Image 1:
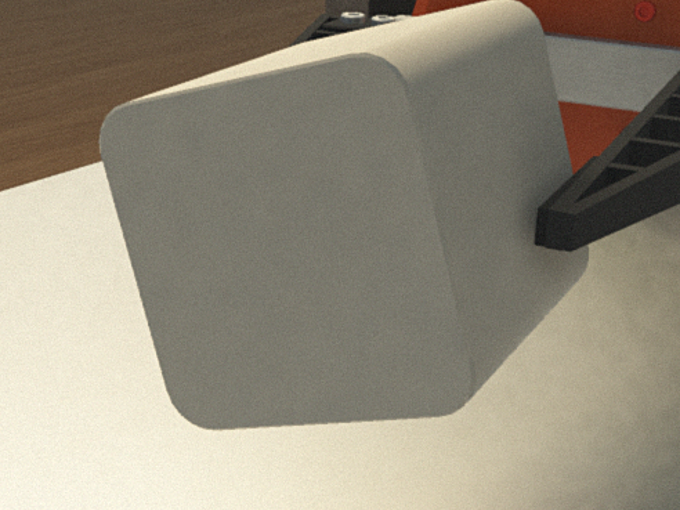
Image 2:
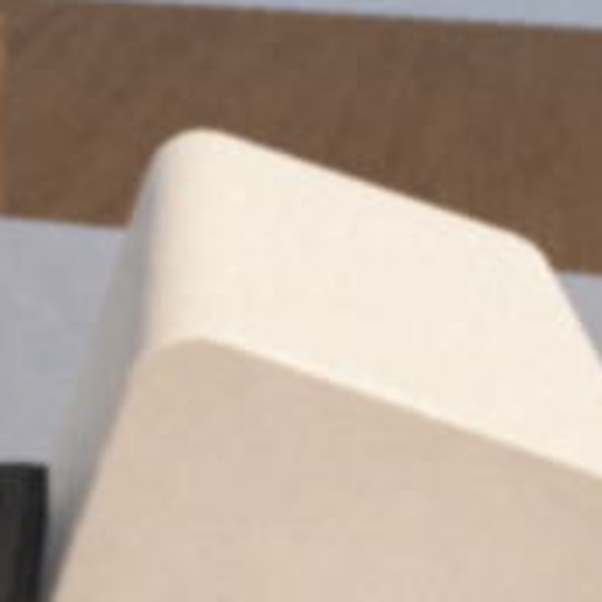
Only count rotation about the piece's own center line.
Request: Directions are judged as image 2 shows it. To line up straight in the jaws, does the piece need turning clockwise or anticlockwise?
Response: Anticlockwise
